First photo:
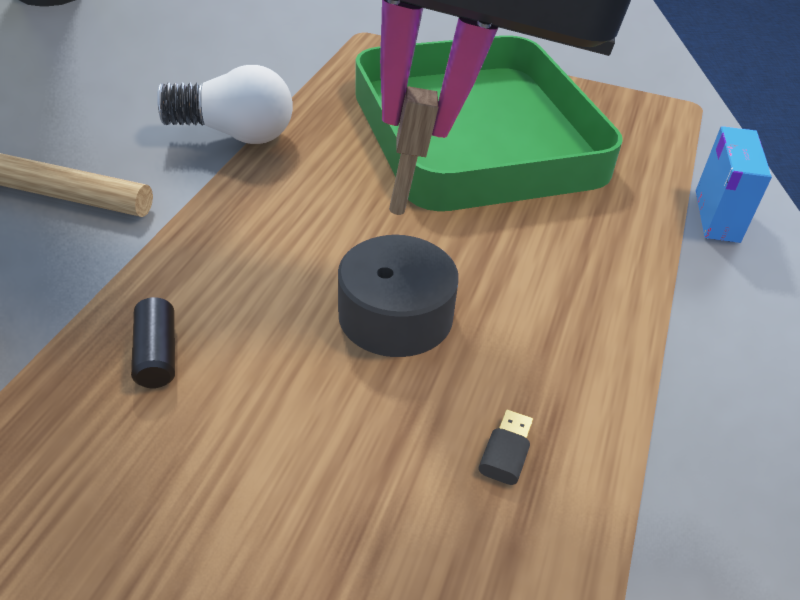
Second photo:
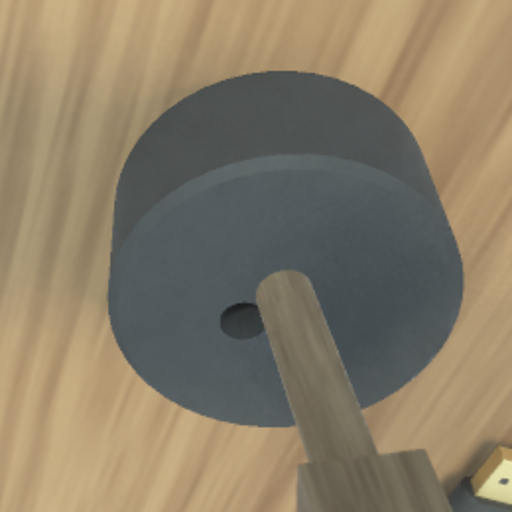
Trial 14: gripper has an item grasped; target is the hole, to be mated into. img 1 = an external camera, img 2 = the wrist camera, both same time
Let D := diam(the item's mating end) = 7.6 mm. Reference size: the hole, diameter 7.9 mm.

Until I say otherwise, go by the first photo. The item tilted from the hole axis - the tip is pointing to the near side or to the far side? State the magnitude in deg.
Far side, 1 degree
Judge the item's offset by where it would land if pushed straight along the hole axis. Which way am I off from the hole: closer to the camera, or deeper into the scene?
Deeper into the scene.
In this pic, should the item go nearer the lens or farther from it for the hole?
Nearer
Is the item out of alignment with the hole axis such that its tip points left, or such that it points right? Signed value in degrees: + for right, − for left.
-8
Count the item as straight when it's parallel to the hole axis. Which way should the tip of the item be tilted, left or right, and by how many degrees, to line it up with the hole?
Right, 8 degrees
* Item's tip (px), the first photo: (397, 209)
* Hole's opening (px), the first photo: (385, 272)
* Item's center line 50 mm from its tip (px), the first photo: (417, 117)
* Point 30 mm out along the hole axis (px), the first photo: (387, 222)
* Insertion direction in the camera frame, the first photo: [-0.05, 0.72, 0.69]
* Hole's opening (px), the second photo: (243, 321)
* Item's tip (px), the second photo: (283, 292)
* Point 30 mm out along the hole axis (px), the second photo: (256, 457)
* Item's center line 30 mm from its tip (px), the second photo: (343, 459)
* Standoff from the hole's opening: 20.4 mm
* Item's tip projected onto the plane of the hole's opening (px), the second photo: (271, 208)
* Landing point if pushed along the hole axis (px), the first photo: (395, 243)
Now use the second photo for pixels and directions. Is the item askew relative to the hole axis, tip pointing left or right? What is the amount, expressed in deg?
Left, 7 degrees
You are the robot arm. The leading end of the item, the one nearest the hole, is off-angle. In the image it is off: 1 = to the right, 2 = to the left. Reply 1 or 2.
2
